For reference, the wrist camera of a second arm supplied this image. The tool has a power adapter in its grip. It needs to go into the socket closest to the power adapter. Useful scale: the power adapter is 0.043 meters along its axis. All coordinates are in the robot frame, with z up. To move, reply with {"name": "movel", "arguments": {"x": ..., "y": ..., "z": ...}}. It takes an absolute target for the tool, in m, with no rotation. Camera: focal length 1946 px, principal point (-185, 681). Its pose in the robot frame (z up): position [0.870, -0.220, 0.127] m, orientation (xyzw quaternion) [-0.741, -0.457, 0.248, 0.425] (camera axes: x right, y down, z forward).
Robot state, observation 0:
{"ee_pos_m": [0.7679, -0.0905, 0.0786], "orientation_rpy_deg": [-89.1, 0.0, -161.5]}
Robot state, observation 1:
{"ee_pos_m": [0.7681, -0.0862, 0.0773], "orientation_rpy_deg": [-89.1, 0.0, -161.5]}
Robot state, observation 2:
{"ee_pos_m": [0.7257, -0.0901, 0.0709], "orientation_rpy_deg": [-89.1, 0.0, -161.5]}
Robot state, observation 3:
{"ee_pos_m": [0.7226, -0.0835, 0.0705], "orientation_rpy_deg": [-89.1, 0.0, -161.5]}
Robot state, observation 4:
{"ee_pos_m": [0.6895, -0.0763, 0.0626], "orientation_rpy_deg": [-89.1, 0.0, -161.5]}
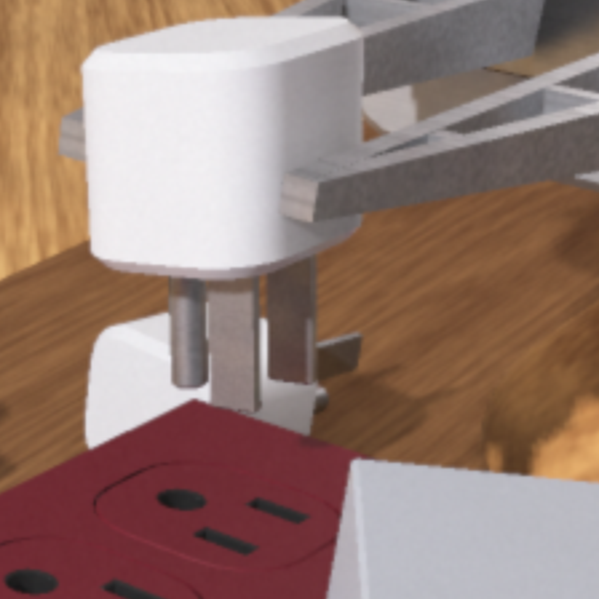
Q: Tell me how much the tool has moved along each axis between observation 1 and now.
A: [-0.0786, 0.0099, -0.0147]

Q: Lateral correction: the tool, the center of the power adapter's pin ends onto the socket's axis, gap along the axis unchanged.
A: {"name": "movel", "arguments": {"x": 0.6873, "y": -0.0733, "z": 0.0626}}

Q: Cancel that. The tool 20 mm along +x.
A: {"name": "movel", "arguments": {"x": 0.7095, "y": -0.0763, "z": 0.0626}}
